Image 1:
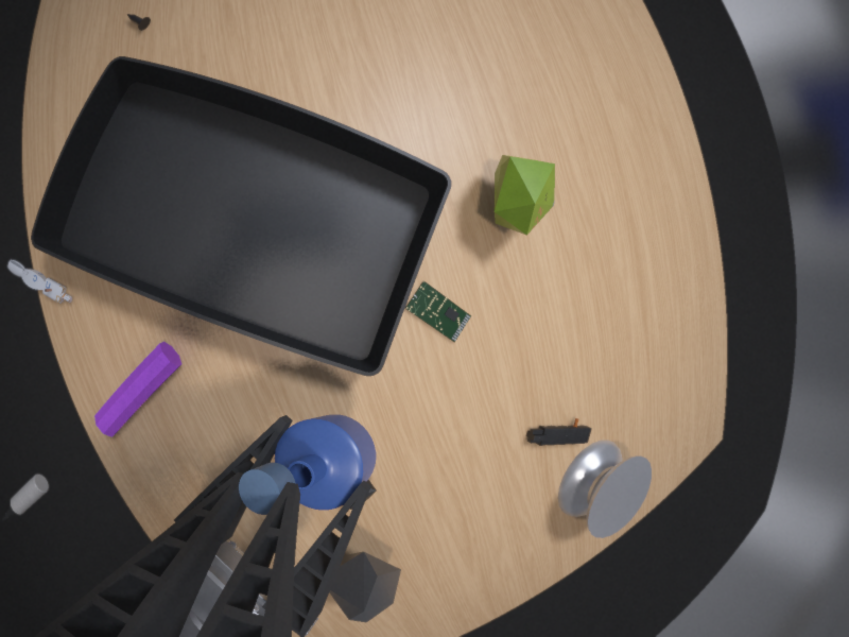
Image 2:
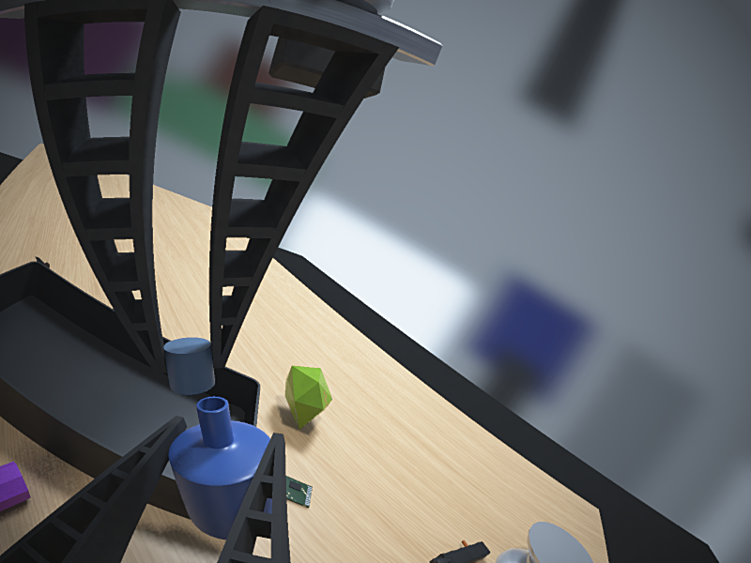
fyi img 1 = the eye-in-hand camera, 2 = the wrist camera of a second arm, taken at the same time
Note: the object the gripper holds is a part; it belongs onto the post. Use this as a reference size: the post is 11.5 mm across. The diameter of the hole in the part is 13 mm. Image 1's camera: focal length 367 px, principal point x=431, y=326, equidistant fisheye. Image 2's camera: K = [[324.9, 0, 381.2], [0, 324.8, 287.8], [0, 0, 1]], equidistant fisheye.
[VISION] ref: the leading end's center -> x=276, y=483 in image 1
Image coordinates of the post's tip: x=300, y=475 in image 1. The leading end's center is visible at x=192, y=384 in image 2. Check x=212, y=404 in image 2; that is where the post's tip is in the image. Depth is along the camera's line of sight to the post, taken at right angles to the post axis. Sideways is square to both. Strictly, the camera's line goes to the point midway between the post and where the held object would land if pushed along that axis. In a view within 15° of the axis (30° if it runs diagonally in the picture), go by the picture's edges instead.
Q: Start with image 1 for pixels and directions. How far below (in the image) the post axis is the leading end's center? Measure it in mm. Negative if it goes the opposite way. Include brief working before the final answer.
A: Leading end at x=276, y=483, post at x=300, y=475
Gap along the axis ≈ 9.0 mm
Pushed straight on, it lands at x=286, y=477
Its miss has a component of 3.8 px down in the image
Scale that way ≈ 2.52 px/mm
Offset = 3.8 / 2.52 = 1.5 mm
=> 1.5
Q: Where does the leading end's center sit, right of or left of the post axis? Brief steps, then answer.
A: Leading end at x=276, y=483, post at x=300, y=475
Gap along the axis ≈ 9.0 mm
Pushed straight on, it lands at x=286, y=477
Its miss has a component of 14.0 px left
Scale that way ≈ 2.42 px/mm
Offset = 14.0 / 2.42 = 5.8 mm
=> Left
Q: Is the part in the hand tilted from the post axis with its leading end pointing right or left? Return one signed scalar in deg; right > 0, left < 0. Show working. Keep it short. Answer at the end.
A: Leading end at x=276, y=483
10 mm back along its center line: x=263, y=489
If it were straight, that would be at x=263, y=489
The difference has a component of 0.2 px left
At about 2.63 px/mm, that's 0.2 / 2.63 = 0.1 mm
Its rear end leans asin(0.1 / 10) = 1° that way, so its leading end points right
=> 1
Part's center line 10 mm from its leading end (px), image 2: x=188, y=355
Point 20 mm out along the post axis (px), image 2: x=205, y=349
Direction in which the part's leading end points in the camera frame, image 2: [-0.05, 0.99, 0.16]
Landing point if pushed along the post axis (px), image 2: x=196, y=408
